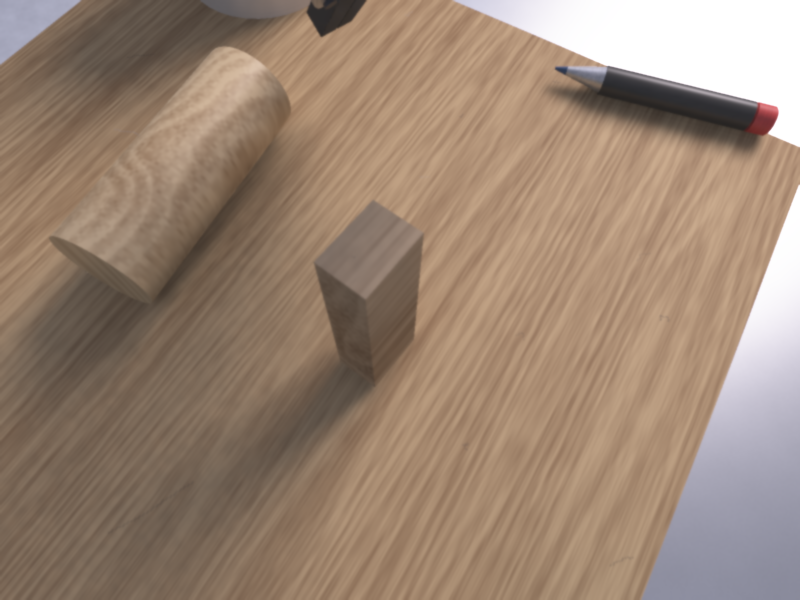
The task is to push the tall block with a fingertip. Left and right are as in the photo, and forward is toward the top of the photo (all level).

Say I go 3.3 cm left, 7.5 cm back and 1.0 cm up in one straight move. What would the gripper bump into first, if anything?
Nothing
